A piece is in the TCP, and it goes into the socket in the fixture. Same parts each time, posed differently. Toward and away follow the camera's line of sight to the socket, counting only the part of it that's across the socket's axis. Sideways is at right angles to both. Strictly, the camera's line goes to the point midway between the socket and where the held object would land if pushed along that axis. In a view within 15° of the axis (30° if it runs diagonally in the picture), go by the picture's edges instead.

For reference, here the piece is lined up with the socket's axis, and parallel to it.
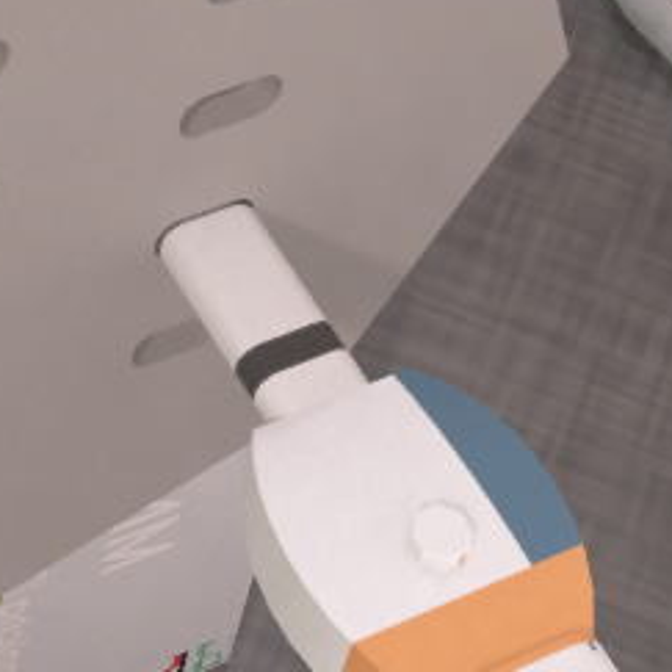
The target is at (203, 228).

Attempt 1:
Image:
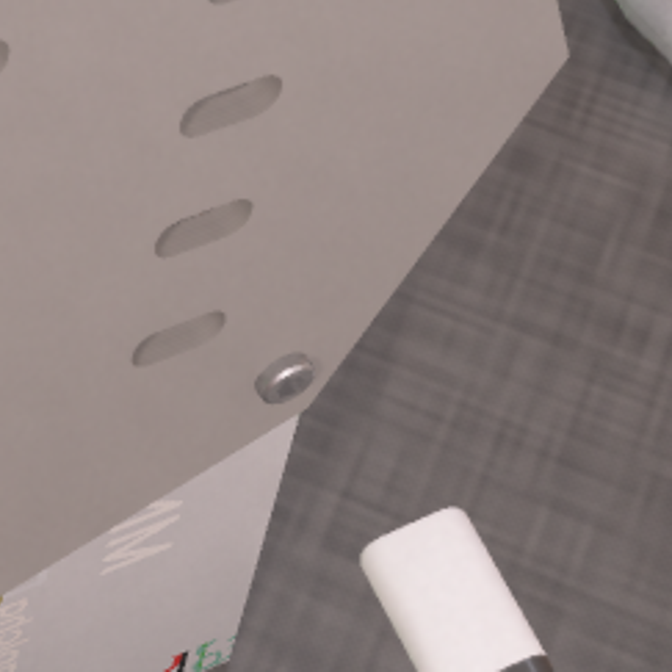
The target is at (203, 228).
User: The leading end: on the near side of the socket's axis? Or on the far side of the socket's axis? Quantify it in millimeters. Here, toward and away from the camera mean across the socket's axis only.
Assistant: near side, 3 mm
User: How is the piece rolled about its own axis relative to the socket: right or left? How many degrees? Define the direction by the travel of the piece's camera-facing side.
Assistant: left, 15°
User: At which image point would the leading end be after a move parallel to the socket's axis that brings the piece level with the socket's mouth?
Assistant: (196, 210)

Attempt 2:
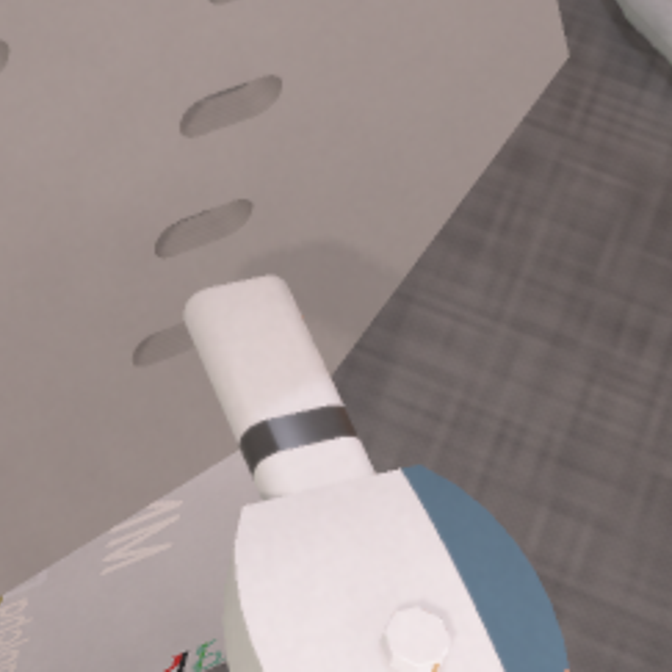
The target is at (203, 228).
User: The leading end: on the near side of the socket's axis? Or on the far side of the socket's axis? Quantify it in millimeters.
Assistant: near side, 3 mm
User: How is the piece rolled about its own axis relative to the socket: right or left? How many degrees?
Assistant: 0°
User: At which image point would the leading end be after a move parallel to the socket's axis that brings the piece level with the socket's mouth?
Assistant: (180, 217)

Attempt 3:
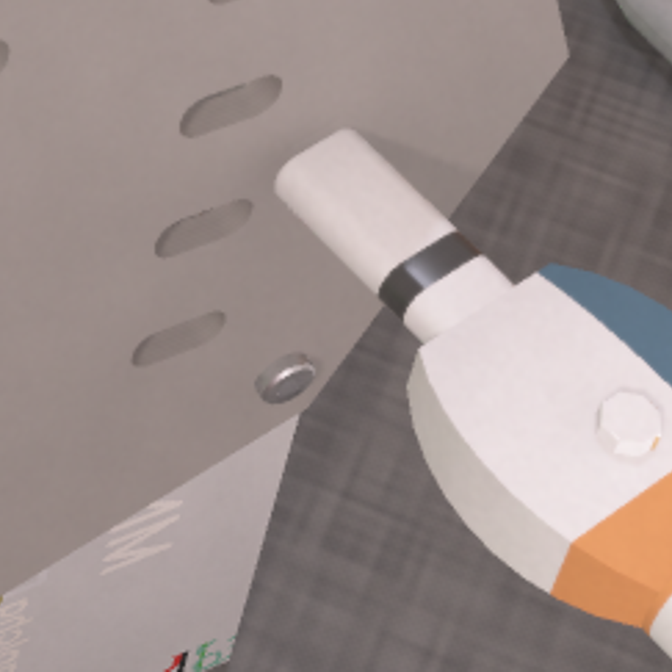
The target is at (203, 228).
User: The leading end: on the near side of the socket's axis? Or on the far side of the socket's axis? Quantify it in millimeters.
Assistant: near side, 1 mm
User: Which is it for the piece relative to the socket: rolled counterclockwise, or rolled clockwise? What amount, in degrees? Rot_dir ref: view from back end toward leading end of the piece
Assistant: 0°
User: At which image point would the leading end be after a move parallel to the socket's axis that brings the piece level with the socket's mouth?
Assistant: (307, 151)

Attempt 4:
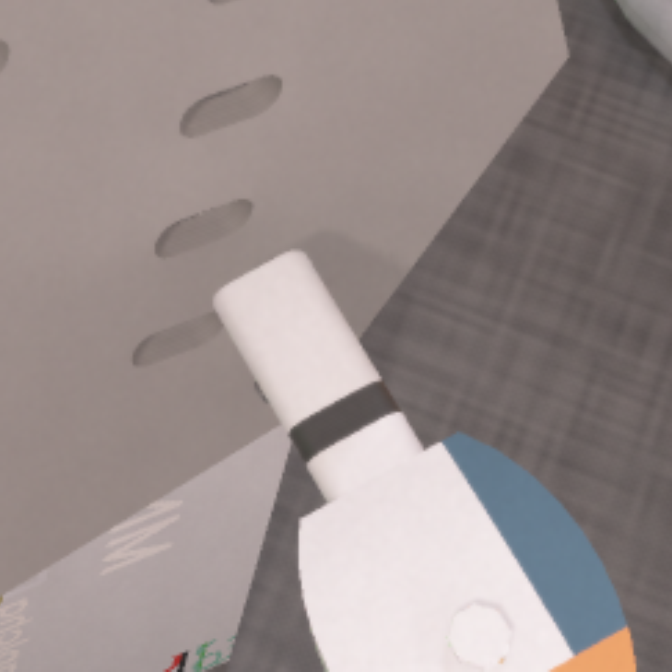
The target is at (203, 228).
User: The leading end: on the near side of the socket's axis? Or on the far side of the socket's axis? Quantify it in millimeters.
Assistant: far side, 2 mm
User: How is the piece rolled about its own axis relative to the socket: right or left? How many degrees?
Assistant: left, 20°
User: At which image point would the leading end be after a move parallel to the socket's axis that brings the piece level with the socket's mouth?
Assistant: (226, 230)
